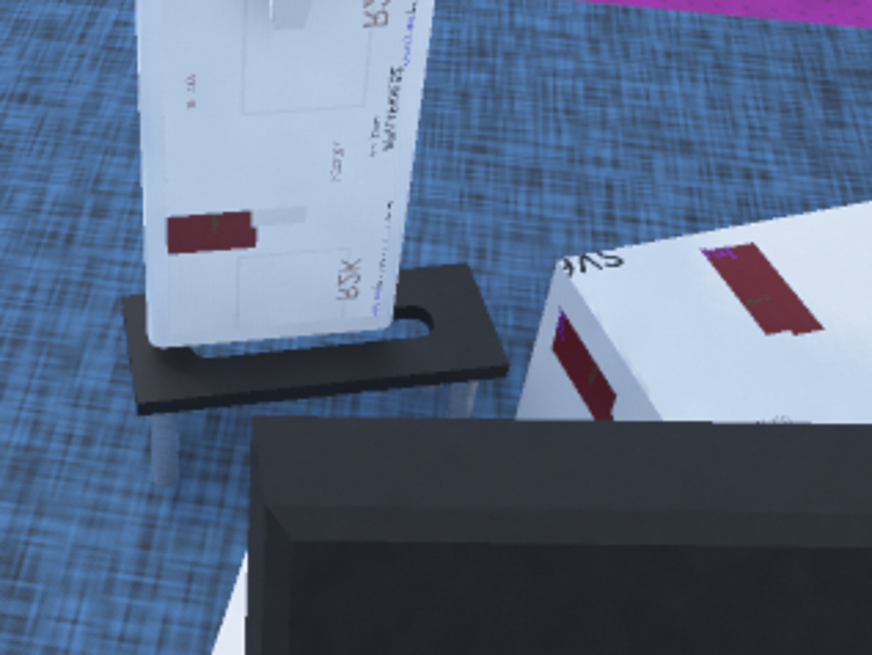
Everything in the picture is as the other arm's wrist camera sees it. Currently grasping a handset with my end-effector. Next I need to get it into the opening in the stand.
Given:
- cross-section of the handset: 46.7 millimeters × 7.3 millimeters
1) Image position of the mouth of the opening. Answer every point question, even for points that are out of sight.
(312, 331)

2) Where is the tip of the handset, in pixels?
(269, 330)

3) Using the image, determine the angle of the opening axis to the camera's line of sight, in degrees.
43.7°

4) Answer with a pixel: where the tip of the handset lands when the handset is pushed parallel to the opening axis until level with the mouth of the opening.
(269, 337)

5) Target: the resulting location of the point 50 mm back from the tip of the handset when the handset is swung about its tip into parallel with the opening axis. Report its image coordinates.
(282, 121)

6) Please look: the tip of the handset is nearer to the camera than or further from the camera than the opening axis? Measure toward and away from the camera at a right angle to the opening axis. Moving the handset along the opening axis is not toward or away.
Nearer

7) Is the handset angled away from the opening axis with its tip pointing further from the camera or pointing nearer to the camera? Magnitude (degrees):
Nearer, 2.4°

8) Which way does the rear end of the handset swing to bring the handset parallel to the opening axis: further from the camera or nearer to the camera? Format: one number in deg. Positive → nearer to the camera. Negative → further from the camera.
2.4
